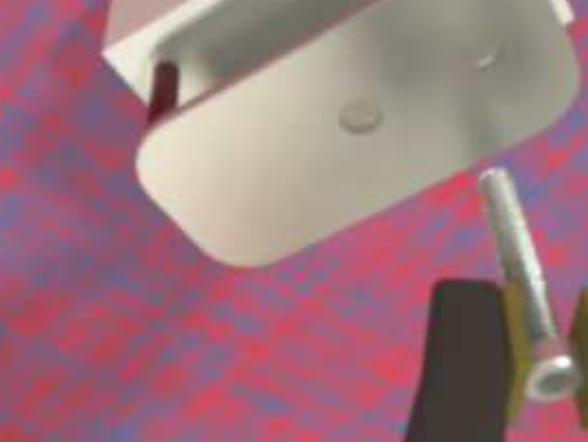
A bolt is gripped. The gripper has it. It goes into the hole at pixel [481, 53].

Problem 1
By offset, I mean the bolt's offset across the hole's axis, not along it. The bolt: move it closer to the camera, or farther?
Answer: Closer

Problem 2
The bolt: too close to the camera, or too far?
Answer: Too far

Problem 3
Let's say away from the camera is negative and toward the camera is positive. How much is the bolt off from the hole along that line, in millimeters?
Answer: -22.1 mm

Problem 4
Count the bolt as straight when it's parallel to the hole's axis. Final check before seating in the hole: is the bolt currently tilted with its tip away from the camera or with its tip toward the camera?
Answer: It is tilted with its tip 2° toward the camera.
